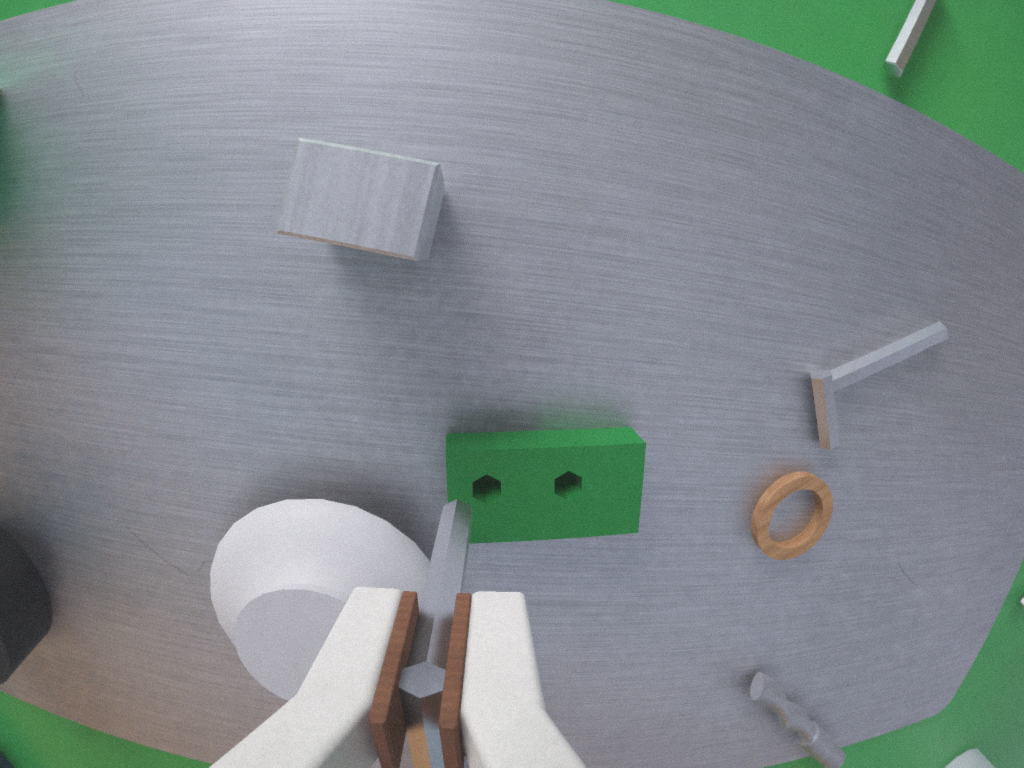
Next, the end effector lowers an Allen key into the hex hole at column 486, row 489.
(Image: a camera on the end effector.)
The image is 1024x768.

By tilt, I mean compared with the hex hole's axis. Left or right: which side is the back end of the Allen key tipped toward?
Left
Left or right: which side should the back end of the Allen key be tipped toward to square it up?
Right
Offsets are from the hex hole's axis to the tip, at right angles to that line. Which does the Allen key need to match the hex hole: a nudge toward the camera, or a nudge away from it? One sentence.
It needs a nudge toward the camera.
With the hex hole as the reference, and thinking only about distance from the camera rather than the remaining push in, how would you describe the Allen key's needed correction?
Closer to the camera
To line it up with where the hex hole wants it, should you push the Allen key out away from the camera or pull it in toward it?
Pull in
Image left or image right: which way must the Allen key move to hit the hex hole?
Image right
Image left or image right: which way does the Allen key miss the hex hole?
Image left
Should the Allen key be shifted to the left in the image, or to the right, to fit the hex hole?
It should be shifted to the right.
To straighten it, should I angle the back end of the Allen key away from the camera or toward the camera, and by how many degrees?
Toward the camera, 1.8 degrees
